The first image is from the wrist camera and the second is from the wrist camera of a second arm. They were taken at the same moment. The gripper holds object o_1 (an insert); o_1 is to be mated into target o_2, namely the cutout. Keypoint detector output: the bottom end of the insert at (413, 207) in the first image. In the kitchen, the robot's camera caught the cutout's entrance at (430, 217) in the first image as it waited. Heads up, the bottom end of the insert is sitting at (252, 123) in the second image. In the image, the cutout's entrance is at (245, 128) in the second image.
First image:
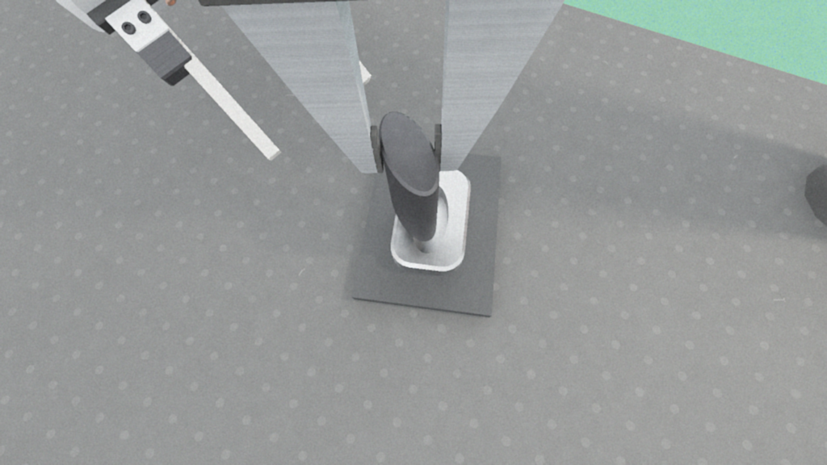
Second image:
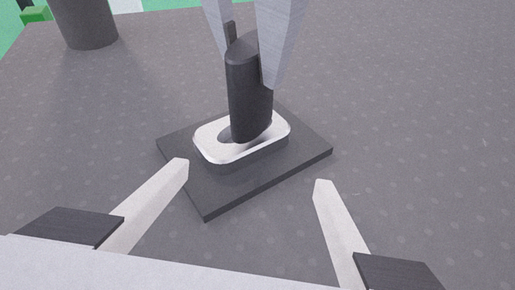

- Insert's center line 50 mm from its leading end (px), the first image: (408, 152)
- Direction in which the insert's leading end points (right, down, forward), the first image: [0.03, 0.36, 0.93]
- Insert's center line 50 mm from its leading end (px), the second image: (251, 46)
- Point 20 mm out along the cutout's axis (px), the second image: (244, 103)
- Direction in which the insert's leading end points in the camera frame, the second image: [0.01, 0.71, 0.70]
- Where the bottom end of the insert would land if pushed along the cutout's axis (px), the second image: (252, 136)
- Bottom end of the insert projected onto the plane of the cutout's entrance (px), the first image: (413, 215)
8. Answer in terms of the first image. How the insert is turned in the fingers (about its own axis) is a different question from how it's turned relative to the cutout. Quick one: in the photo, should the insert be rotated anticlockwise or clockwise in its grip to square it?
It should be rotated clockwise in its grip.
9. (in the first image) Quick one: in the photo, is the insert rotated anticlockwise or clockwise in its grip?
It's rotated anticlockwise in its grip.
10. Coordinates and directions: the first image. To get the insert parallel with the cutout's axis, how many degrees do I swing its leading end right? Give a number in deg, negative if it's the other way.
0
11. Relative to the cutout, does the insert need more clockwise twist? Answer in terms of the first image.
Yes.
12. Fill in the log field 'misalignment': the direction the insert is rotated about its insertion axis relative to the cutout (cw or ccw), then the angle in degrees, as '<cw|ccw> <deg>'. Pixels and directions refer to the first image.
ccw 30
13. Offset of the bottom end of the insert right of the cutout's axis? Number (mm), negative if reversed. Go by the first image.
-9
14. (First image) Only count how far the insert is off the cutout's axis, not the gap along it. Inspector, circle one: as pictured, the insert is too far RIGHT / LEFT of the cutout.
Left
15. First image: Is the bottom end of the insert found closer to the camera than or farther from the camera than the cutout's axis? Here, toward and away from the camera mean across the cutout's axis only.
Farther
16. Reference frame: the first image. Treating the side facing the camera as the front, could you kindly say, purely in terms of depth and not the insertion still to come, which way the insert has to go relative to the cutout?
Toward the front
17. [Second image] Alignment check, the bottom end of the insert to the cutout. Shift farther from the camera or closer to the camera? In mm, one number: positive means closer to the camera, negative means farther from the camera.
-8
